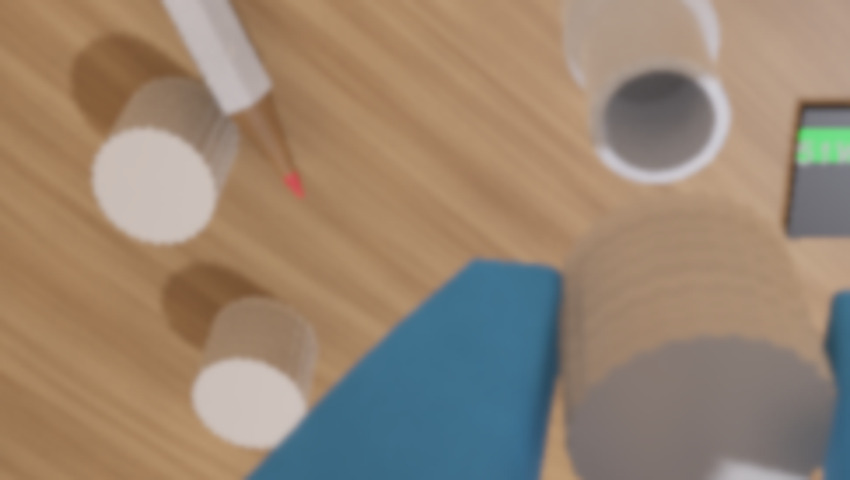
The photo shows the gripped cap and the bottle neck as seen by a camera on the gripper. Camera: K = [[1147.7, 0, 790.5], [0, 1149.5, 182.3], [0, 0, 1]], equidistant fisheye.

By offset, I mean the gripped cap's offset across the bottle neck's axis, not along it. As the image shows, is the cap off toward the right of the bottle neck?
No

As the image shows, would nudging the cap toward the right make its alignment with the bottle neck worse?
No

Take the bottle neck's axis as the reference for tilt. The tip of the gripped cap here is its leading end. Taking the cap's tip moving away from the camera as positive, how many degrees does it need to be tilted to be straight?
2.2°

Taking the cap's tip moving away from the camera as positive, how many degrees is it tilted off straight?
-2.2°

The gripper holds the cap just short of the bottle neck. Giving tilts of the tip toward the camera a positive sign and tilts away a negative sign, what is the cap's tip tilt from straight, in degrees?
+2.2°

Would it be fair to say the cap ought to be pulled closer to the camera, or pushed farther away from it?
pulled

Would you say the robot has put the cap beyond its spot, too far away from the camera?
Yes

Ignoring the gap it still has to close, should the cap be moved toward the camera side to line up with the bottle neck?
Yes
